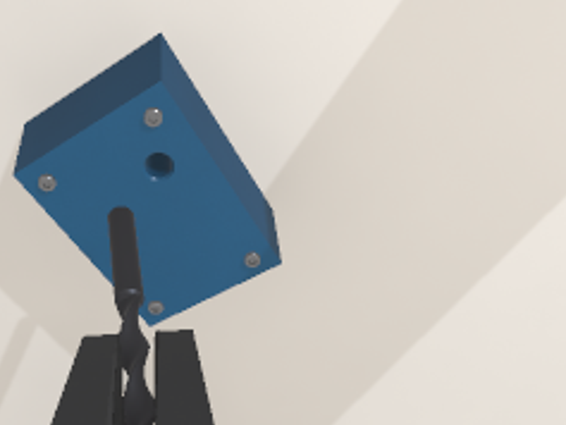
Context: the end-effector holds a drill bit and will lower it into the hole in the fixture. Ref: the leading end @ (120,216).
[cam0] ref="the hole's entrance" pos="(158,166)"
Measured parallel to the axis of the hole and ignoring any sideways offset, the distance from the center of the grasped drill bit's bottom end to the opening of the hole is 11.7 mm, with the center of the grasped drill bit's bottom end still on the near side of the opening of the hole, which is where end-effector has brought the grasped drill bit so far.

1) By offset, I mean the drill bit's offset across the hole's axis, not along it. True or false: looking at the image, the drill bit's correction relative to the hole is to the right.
True
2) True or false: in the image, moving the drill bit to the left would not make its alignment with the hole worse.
False
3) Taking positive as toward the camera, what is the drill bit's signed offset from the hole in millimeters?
-5.3 mm
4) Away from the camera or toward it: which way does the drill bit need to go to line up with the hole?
toward
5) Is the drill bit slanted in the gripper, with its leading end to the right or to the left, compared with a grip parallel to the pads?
Left
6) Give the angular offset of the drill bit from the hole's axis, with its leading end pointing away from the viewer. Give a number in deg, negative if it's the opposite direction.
0
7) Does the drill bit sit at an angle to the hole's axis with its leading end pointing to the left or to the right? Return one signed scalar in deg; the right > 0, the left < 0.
-5
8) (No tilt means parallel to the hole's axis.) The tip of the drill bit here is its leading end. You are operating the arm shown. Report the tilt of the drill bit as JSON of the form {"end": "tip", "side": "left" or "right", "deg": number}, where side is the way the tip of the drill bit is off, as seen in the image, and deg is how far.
{"end": "tip", "side": "left", "deg": 5}
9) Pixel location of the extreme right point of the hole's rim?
(172,167)
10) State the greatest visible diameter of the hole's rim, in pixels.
28 px
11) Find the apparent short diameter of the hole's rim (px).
25 px
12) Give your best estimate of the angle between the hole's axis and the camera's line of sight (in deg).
31°
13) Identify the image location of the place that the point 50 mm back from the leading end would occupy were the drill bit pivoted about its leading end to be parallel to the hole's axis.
(110,384)
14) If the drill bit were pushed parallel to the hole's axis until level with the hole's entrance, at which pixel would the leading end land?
(122,185)
